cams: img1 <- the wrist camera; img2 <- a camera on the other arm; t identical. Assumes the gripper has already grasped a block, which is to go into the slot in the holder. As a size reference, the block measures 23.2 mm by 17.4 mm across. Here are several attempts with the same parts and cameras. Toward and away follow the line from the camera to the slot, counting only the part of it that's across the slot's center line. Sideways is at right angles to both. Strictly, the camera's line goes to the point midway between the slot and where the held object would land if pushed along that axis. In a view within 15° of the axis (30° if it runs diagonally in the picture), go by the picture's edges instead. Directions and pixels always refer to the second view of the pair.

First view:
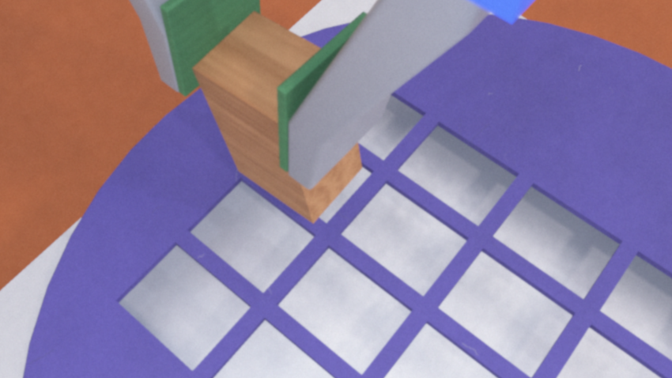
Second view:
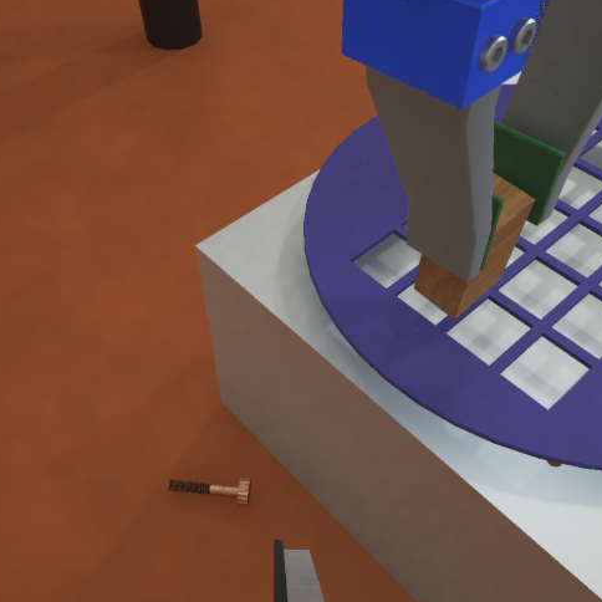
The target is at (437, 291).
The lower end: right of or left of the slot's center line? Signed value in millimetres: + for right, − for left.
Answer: +5

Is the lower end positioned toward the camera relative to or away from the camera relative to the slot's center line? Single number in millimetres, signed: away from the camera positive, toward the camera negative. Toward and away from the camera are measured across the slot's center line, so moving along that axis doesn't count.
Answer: -2

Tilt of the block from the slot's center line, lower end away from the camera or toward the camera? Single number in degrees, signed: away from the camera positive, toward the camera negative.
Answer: +7

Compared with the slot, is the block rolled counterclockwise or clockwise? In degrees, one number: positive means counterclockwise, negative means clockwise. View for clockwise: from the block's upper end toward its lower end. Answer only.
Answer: 0

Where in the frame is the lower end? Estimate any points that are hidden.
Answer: (456, 284)

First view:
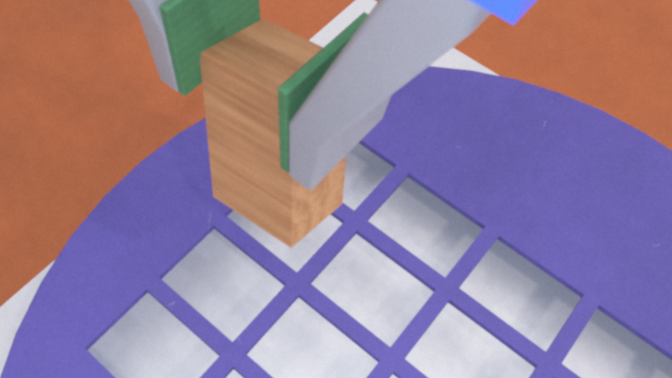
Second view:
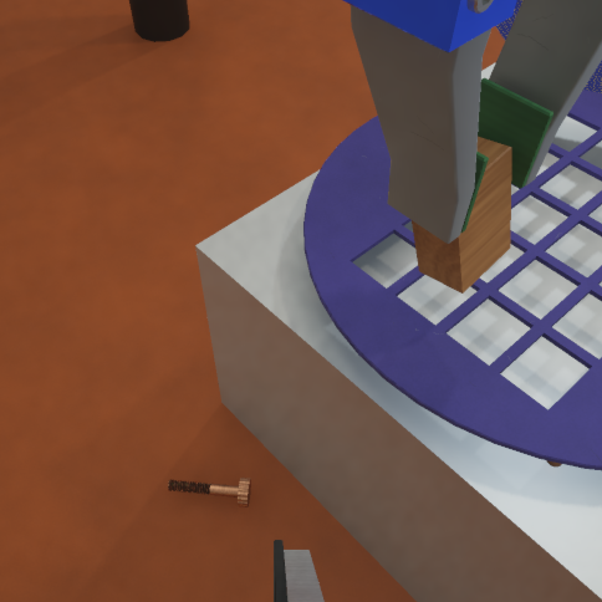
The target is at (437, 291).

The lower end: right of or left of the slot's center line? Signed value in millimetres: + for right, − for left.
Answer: +5

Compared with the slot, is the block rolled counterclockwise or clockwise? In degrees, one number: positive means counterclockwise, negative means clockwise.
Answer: 0

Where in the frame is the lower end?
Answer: (464, 260)

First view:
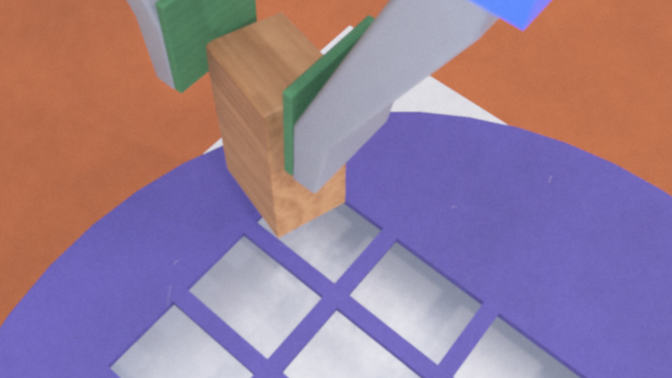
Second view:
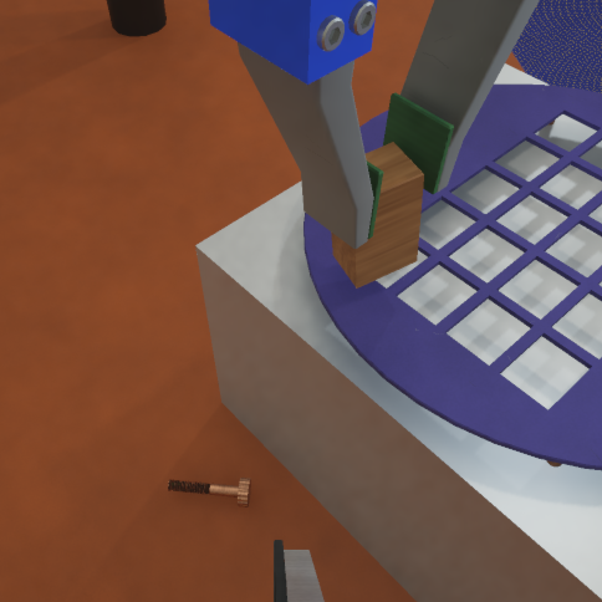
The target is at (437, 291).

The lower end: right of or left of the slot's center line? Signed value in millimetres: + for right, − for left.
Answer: -24

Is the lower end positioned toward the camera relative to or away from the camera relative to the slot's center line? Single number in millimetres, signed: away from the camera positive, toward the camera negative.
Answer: +3

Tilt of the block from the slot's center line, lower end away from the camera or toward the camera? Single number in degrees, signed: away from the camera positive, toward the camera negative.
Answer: +4

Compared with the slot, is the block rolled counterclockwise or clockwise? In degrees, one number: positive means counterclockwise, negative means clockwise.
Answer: -17

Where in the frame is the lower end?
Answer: (374, 259)

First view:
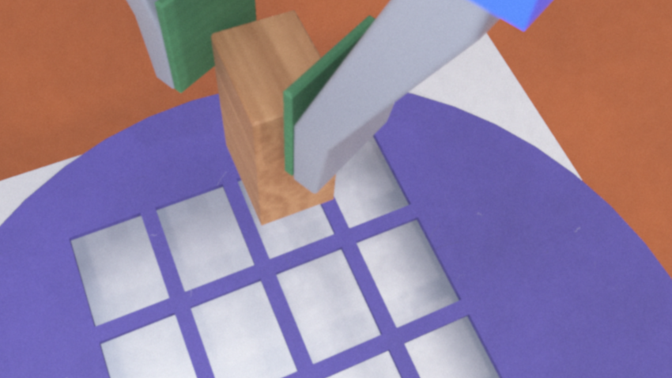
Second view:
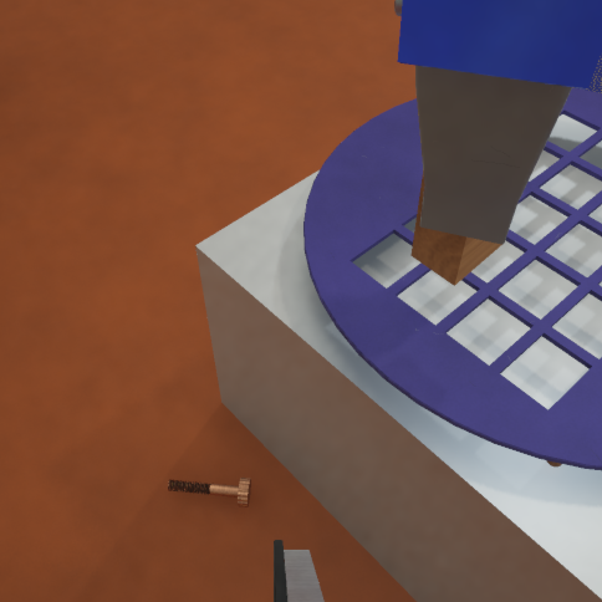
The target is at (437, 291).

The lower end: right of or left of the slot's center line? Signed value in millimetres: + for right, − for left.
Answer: +2

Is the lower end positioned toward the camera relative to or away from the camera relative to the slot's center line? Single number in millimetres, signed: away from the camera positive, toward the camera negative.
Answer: -1

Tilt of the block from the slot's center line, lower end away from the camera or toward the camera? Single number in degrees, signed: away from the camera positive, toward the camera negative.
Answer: +5

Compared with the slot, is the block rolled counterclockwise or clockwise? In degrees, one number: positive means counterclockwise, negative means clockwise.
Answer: 0

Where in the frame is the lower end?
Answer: (456, 250)

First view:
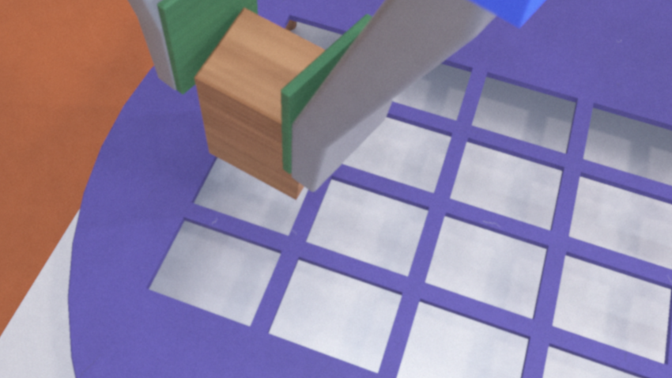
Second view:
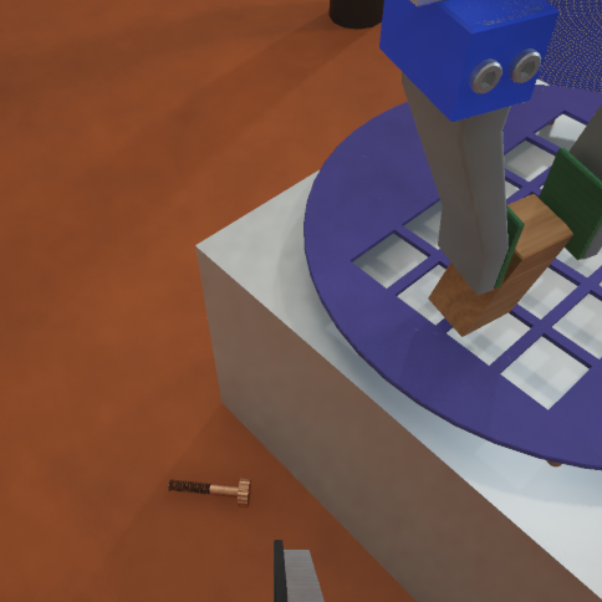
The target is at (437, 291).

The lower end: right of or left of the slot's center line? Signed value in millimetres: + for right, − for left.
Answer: +11

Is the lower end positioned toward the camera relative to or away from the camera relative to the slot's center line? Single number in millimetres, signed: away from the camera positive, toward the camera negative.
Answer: -5

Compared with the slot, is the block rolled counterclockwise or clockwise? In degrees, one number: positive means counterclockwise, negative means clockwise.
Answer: -8

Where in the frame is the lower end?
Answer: (468, 306)

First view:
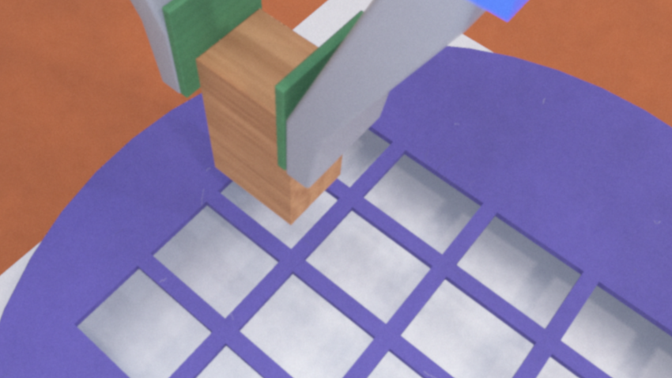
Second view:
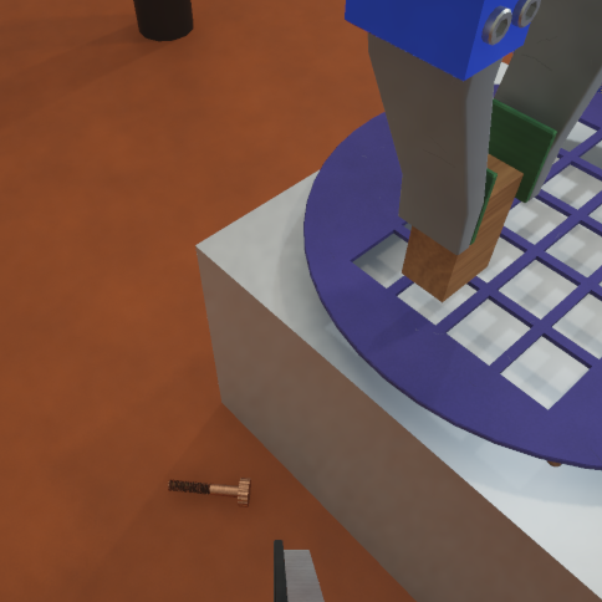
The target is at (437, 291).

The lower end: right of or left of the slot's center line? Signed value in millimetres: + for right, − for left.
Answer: 0

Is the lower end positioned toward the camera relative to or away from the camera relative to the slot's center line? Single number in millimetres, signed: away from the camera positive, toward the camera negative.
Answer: 0

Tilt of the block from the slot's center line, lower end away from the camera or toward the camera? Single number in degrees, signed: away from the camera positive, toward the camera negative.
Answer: 0

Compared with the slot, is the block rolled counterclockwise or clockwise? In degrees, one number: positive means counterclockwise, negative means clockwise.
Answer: 0

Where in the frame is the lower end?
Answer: (444, 270)
